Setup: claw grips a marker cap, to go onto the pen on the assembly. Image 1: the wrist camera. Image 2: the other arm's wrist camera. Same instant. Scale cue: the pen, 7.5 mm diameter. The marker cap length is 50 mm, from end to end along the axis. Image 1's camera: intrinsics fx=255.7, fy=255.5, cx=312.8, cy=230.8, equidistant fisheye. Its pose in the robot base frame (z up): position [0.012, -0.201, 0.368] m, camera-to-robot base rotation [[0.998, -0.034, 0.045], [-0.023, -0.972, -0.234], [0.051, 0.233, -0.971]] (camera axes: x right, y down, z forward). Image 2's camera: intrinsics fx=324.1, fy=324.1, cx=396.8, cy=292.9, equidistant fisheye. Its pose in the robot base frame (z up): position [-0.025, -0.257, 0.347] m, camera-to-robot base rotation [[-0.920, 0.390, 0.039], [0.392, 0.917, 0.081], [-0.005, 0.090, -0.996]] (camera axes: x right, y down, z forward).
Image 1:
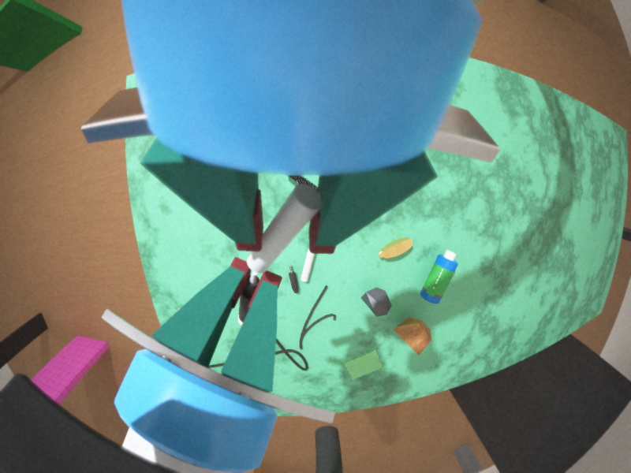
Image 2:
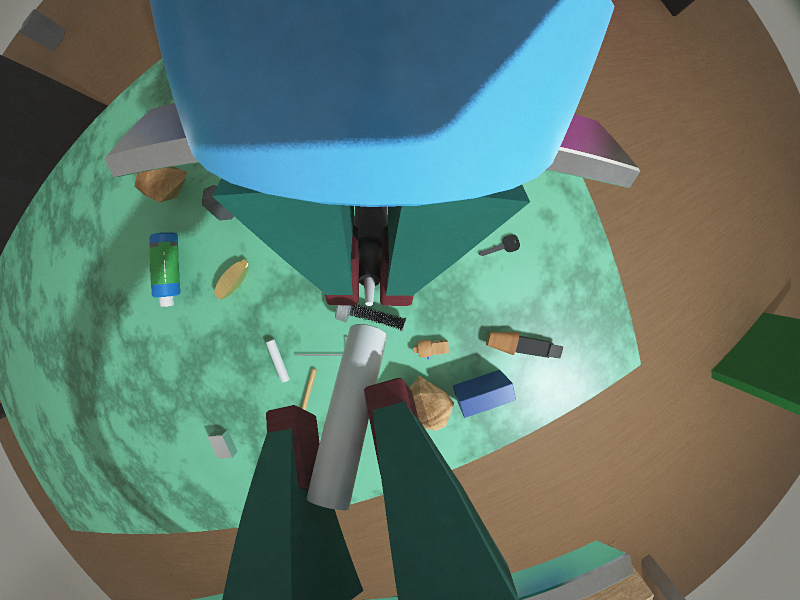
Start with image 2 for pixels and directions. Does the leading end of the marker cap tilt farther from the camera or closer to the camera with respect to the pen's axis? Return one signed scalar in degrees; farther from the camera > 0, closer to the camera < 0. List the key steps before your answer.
If it were straight, the marker cap would be seen about 63° from end-on
It's seen about 69° from end-on
Its rear end leans 69 - 63 = 6° farther from the camera, so its leading end points closer to the camera
Answer: -6
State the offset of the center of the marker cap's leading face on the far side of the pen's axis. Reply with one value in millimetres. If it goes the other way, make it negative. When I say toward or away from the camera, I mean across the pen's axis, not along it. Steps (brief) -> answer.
Image 2: leading end at (368, 332), pen at (369, 303)
Image 1: leading end at (257, 262), pen at (254, 273)
Let g be the gap along the axis, d the offset away from image 2's camera, and s the offset to the right in image 2
s ≈ -0.2 mm
In image 2 it looks 8.2 mm out along the axis: 0.85 g + 0.53 d = 8.2
In image 1 it looks 5.3 mm out along the axis: 0.44 g + 0.87 d + 0.2 s = 5.3
Solving: g = 8.5 mm, d = 1.8 mm
Answer: 1.8
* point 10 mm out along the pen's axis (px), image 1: (256, 264)
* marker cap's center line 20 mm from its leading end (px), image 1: (273, 241)
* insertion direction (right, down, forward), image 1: [-0.28, 0.57, 0.77]
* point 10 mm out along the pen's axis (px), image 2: (369, 333)
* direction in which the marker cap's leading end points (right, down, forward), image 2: [0.19, -0.85, 0.49]
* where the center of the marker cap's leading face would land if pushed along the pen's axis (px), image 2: (368, 307)
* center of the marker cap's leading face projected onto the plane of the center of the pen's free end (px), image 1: (256, 270)
